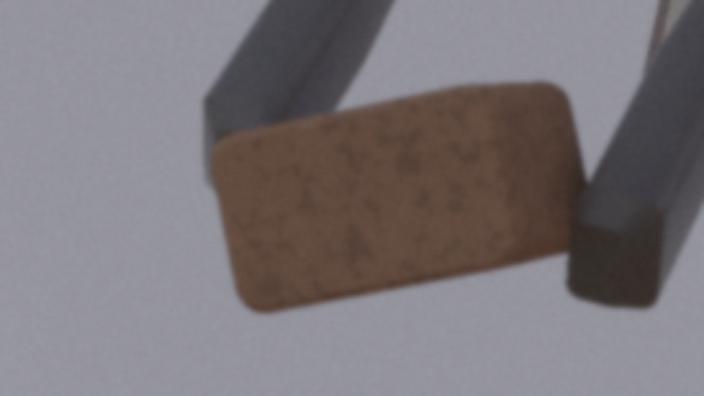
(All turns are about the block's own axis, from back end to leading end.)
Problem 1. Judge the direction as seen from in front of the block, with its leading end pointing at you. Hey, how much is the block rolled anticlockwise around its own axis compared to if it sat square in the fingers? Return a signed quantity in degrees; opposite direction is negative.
+25

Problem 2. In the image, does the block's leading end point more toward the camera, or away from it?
Toward

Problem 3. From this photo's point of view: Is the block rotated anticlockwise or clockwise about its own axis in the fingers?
Anticlockwise

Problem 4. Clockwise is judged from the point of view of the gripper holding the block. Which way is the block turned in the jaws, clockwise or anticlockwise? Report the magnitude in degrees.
Clockwise, 25°
